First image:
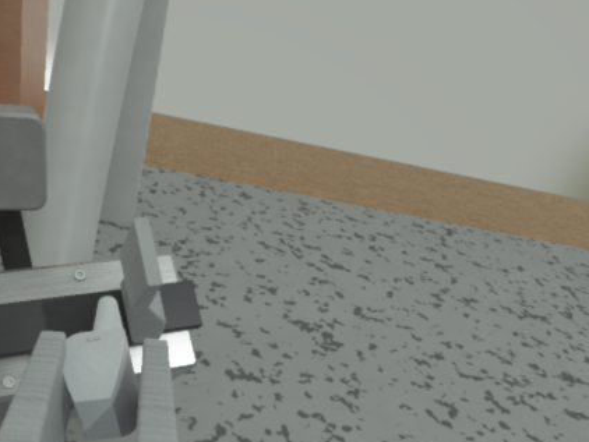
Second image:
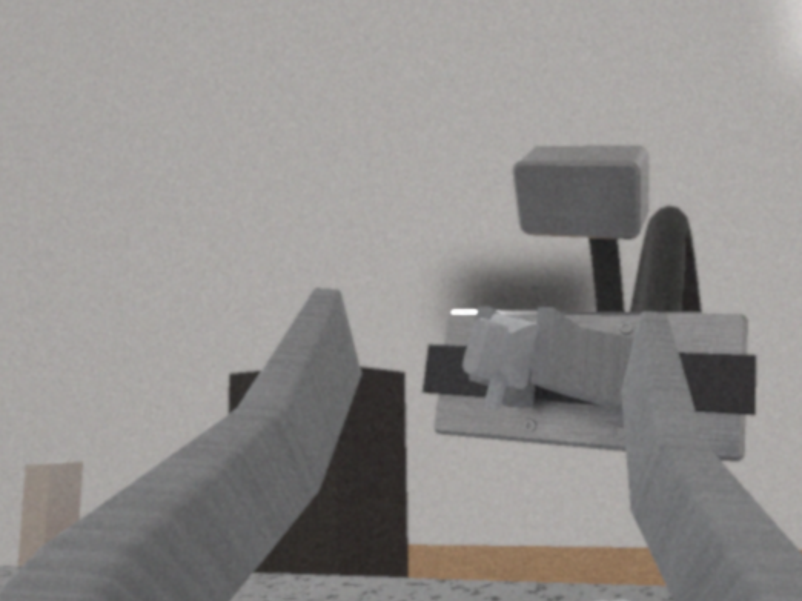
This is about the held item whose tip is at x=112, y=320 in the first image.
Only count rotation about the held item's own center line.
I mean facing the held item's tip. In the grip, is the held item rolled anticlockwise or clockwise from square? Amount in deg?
Clockwise, 13 degrees

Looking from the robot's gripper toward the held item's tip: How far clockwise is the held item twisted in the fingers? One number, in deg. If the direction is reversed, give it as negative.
-13

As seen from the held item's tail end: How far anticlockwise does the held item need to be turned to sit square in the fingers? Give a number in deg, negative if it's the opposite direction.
-13

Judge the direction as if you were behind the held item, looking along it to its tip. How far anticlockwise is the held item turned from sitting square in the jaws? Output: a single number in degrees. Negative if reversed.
+13
